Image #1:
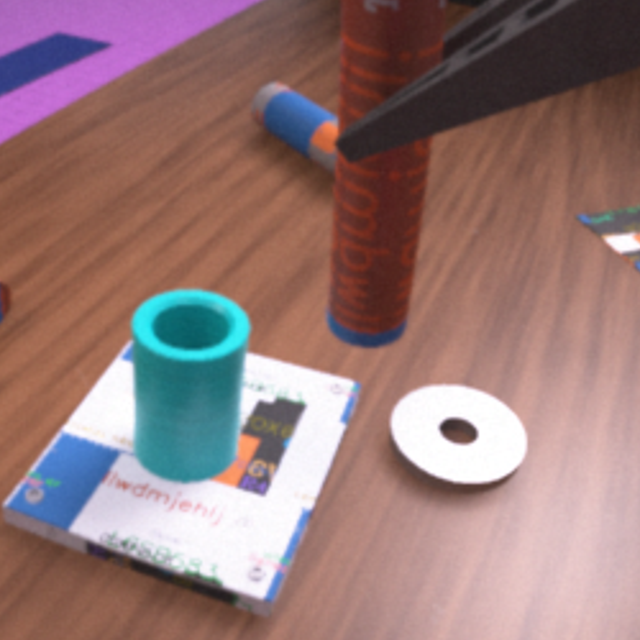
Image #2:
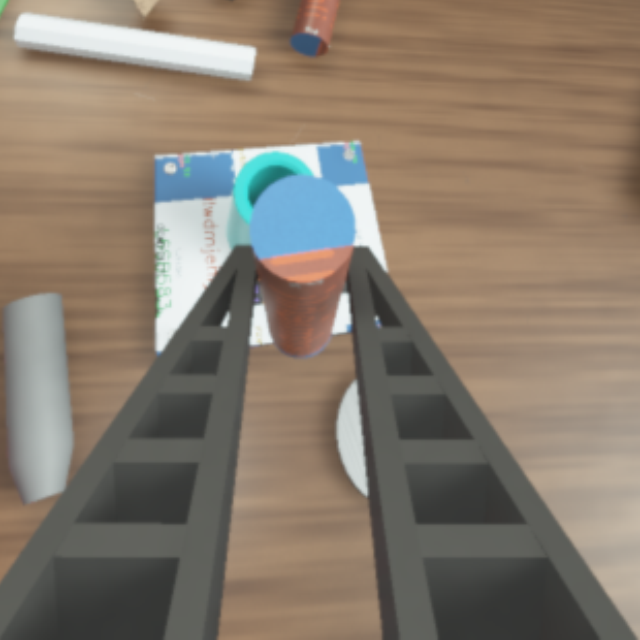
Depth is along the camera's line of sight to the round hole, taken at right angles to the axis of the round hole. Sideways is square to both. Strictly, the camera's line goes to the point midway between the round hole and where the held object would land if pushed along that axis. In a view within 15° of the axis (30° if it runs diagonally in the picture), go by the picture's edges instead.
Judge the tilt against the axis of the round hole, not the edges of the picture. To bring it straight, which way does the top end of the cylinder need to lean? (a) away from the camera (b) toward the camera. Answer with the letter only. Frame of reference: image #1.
a

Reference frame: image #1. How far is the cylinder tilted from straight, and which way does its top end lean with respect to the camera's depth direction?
8 degrees, top end toward the camera

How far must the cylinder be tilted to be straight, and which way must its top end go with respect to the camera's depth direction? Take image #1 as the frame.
8 degrees, top end away from the camera

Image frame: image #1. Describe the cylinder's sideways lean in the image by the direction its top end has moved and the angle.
Left, 4°

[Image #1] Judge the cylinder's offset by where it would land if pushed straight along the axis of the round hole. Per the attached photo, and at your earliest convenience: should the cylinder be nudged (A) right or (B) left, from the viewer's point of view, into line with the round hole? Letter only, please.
B

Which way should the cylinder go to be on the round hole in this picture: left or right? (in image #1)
left

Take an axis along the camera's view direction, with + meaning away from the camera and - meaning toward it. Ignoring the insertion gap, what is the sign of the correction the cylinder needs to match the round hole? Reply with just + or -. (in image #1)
+
